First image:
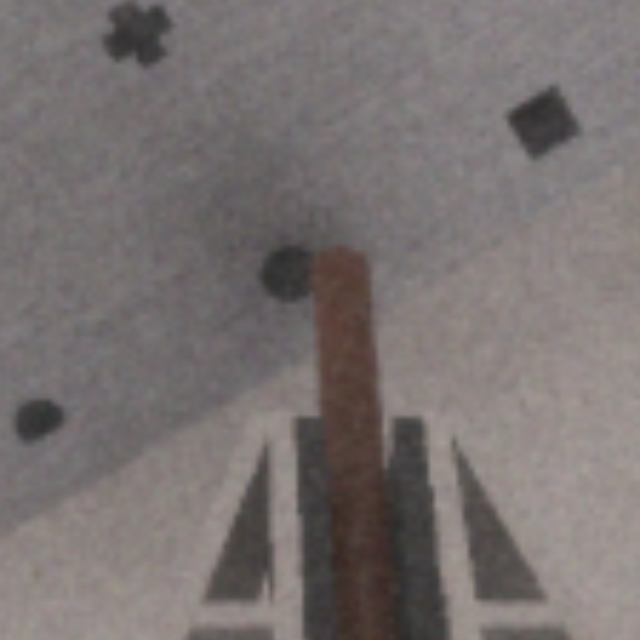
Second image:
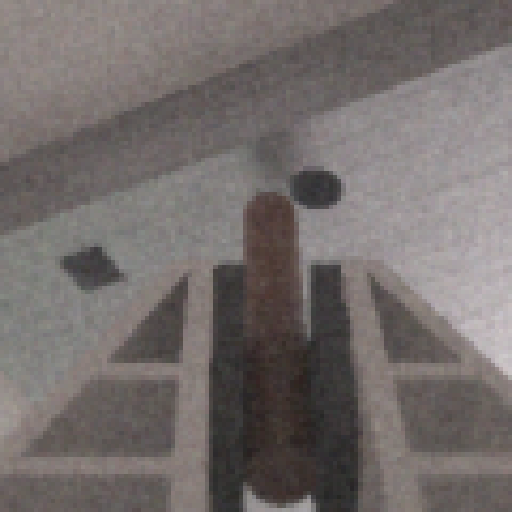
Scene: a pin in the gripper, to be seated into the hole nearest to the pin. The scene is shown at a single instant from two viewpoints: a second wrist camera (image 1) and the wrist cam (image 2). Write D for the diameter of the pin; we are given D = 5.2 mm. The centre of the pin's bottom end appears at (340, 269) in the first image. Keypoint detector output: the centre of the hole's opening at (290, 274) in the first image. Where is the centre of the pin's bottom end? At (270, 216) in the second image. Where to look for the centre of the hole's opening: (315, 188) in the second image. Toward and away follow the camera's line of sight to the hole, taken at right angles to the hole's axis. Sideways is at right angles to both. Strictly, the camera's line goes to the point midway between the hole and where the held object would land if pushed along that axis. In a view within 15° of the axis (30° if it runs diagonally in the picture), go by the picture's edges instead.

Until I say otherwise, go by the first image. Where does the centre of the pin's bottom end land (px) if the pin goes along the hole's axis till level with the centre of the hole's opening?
(335, 257)

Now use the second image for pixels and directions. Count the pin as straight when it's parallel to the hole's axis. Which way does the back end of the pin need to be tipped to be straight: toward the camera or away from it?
The back end needs to be tipped away from the camera.

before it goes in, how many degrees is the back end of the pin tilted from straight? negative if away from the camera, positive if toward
+19°

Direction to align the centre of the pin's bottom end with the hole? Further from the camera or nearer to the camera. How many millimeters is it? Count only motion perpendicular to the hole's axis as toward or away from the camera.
1.7 mm nearer

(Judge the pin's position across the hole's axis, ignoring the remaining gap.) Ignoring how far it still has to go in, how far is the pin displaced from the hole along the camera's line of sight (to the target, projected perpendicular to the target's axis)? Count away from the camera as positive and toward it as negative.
+1.7 mm

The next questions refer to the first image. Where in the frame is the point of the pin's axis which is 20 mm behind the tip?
(351, 430)

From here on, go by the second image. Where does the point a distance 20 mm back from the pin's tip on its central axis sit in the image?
(274, 315)

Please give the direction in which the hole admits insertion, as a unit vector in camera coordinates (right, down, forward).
[0.10, -0.68, 0.73]

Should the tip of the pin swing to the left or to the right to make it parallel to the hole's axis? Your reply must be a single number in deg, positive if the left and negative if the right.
-5

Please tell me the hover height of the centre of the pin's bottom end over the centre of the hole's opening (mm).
2.9

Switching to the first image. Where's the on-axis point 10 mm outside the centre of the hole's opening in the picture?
(306, 316)

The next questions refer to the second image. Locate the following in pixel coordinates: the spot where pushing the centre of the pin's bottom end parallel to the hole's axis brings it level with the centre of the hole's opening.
(272, 196)

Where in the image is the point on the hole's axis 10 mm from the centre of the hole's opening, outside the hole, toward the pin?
(307, 262)

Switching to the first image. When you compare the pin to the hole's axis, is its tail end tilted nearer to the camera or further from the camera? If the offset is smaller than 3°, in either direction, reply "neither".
Further

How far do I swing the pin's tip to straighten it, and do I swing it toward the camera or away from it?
16°, away from the camera
